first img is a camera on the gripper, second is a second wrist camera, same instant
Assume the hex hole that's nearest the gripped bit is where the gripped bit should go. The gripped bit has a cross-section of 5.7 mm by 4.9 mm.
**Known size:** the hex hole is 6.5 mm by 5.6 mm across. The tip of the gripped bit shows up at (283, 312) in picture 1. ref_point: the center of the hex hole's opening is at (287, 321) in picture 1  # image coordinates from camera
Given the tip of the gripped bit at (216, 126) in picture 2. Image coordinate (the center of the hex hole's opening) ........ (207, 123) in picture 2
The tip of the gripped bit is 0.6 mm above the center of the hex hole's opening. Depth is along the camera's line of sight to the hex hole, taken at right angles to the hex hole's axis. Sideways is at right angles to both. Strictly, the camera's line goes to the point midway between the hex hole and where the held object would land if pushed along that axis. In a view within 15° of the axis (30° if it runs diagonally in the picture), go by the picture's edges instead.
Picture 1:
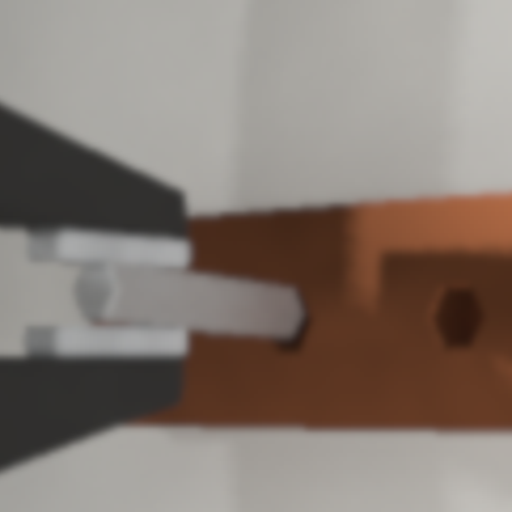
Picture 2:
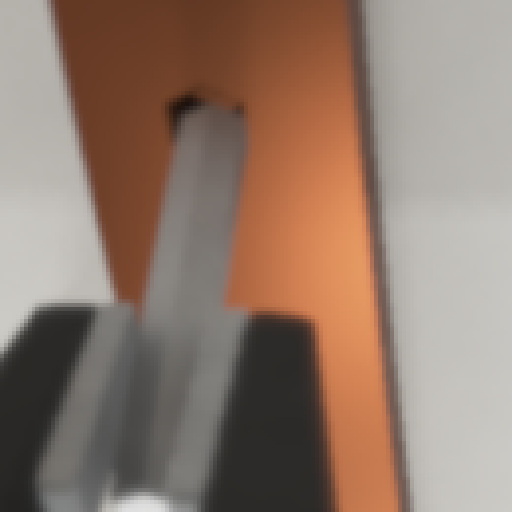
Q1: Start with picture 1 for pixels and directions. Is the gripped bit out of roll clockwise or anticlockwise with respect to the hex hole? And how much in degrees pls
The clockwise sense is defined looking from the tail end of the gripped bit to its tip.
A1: 1 degree clockwise
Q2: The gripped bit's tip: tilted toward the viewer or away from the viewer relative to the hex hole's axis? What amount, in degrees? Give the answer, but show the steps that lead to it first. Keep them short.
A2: Tip at (283, 312)
30 mm back along its center line: (121, 293)
If it were straight, that would be at (78, 306)
The difference has a component of 38.0 px toward the viewer
At about 6.77 px/mm, that's 38.0 / 6.77 = 5.6 mm
Its tail end leans asin(5.6 / 30) = 11° that way, so its tip points away from the viewer
=> 11 degrees away
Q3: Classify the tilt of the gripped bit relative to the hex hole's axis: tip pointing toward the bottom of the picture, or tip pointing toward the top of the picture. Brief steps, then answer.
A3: Tip at (283, 312)
30 mm back along its center line: (121, 293)
If it were straight, that would be at (78, 306)
The difference has a component of 13.7 px toward the top of the picture
At about 11.77 px/mm, that's 13.7 / 11.77 = 1.2 mm
Its tail end leans asin(1.2 / 30) = 2° that way, so its tip points toward the bottom of the picture
=> Down
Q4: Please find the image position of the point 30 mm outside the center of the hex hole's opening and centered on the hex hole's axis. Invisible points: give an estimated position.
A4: (83, 317)
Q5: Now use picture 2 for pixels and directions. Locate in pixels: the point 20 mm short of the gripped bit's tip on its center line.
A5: (180, 333)
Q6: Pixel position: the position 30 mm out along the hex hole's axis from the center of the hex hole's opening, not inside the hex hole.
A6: (114, 393)
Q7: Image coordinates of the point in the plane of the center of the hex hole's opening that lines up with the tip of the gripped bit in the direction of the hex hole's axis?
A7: (218, 122)
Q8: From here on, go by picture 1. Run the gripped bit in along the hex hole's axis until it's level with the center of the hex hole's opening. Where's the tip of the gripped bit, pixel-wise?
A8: (286, 312)
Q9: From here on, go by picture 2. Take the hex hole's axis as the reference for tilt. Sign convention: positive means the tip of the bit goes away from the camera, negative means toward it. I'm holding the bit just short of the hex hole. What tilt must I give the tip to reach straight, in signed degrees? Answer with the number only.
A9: 9
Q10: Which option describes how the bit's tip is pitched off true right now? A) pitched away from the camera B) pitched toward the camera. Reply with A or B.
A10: B
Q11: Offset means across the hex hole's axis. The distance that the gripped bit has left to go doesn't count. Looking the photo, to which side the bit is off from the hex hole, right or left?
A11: Right
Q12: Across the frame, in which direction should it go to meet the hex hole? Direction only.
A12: left
